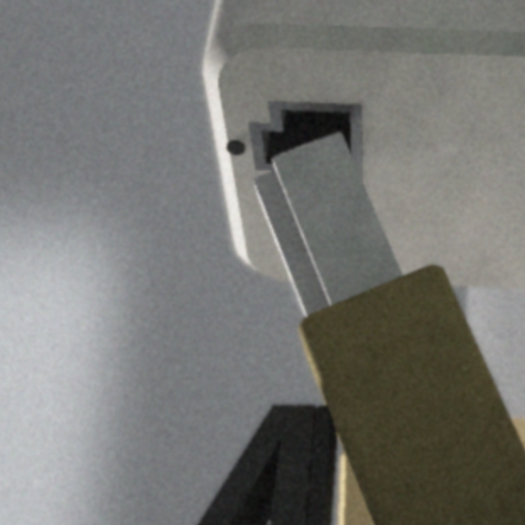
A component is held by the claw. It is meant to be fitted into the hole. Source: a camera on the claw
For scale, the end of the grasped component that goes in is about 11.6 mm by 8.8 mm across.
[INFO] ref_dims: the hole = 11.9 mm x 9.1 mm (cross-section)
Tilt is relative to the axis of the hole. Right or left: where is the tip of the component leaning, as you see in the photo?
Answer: left

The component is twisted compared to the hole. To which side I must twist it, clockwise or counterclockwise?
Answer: Clockwise

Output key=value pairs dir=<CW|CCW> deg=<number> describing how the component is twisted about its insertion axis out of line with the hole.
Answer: dir=CCW deg=3

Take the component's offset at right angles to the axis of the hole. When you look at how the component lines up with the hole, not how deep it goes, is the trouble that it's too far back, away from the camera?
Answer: No

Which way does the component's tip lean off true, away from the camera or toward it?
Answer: Toward

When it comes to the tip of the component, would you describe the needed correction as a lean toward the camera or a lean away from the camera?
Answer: Away

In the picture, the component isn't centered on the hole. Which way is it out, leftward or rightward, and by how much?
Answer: Leftward, 0.7 mm

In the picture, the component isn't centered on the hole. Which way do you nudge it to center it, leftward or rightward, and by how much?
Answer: Rightward, 0.7 mm
